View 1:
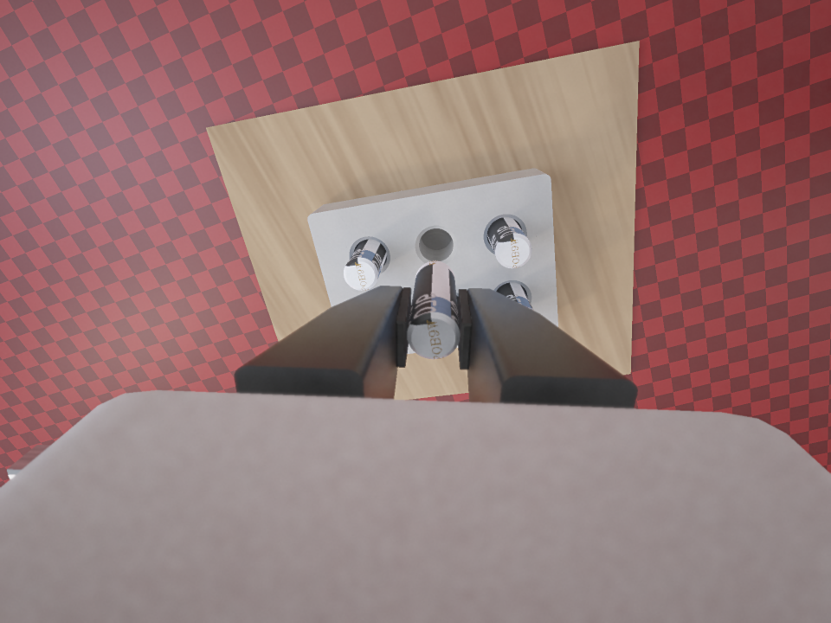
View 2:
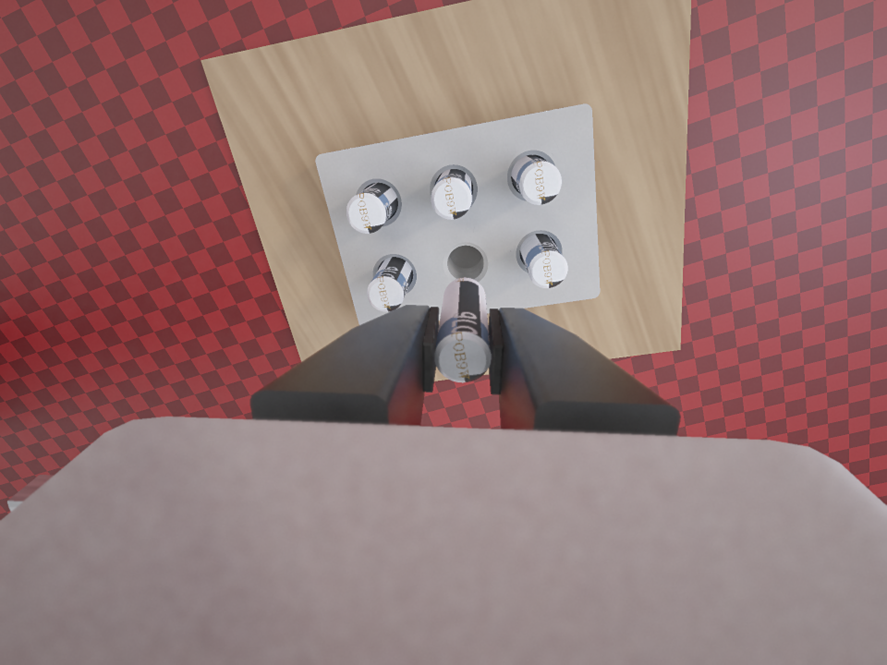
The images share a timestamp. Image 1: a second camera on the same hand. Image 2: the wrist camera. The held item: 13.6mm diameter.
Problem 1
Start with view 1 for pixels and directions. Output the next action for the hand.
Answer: It's lined up and straight, so guide it straight in.
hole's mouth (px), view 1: (436, 246)
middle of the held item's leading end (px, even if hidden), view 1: (435, 278)
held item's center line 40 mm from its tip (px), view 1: (433, 330)
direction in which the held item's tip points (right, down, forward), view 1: [0.05, -0.41, 0.91]
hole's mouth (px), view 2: (465, 264)
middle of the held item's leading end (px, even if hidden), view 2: (464, 296)
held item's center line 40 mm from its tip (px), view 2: (462, 351)
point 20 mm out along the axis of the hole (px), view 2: (465, 279)
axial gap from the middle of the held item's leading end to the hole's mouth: 40 mm
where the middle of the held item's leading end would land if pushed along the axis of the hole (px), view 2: (465, 263)
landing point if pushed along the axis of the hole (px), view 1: (436, 247)
